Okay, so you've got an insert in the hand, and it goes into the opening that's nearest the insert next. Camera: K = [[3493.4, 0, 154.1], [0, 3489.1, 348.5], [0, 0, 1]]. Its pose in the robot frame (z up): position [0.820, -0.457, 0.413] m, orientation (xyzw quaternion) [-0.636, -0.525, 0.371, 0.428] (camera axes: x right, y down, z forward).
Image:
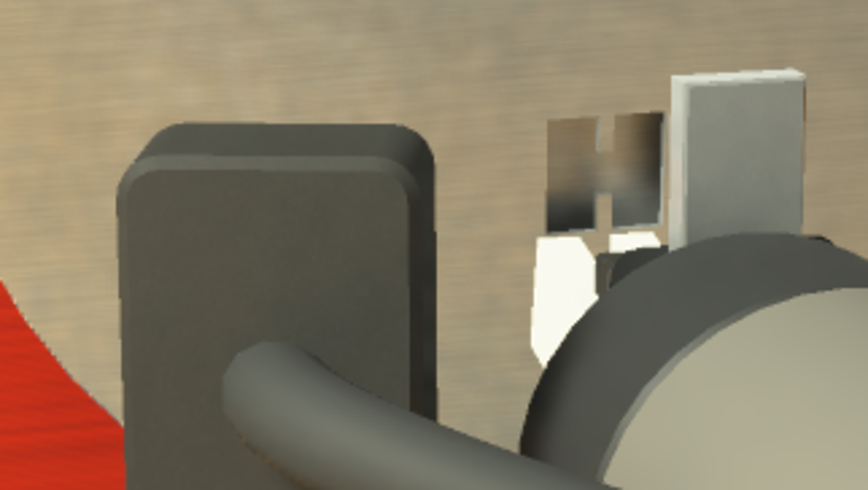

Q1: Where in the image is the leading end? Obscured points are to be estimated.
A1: [591, 288]
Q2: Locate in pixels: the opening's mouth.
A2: [605, 173]
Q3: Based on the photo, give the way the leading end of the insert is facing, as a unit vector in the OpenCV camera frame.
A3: [-0.16, -0.45, 0.88]
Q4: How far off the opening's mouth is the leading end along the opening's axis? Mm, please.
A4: 54.2 mm
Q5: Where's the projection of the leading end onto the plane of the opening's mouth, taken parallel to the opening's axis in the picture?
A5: [497, 180]
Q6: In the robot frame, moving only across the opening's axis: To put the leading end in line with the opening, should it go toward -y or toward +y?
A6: +y
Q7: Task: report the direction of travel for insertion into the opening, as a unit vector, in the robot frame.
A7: [-1.00, 0.00, 0.00]
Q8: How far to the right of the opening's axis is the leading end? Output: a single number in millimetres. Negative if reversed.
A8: -18.8
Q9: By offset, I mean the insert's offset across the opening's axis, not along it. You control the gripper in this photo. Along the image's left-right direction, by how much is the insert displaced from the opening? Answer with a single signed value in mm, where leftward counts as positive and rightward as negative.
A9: +18.8 mm
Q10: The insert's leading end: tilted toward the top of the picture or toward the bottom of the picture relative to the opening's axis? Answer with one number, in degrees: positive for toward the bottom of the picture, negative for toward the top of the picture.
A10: -6
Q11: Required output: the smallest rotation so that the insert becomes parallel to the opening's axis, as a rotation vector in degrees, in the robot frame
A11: [0, -6, 1]
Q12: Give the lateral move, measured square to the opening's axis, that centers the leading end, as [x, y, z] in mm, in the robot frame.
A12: [0.0, 18.8, -0.3]
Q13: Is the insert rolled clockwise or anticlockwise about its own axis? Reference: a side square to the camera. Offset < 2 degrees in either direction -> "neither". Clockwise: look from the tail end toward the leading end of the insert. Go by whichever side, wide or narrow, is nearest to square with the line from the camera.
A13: Clockwise
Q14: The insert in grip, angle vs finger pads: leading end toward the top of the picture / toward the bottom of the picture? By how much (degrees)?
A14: Hard to tell from this view: somewhere between 18 degrees up and 20 degrees down. A closer look or another angle would help.
